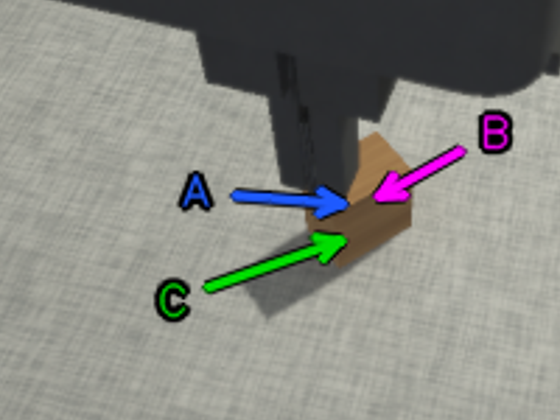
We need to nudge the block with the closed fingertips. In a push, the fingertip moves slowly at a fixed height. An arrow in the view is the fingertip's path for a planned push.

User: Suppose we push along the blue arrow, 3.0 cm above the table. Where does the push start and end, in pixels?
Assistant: From [236, 195] to [342, 203]

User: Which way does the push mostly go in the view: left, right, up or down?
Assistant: right

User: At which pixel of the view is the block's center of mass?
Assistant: [357, 200]

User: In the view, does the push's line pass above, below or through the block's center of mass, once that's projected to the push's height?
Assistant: Below it

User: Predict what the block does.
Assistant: It slides, and turns counterclockwise by about 35° (seen from above).
